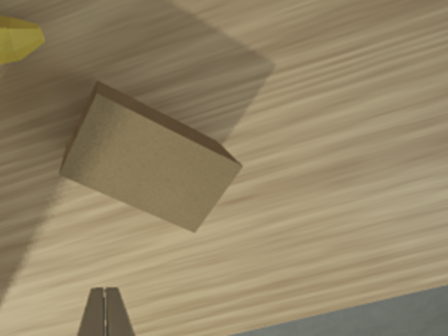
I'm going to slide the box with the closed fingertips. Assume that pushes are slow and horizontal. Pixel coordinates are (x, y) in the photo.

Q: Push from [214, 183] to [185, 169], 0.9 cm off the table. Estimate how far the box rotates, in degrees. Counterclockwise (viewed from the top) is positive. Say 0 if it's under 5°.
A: 0
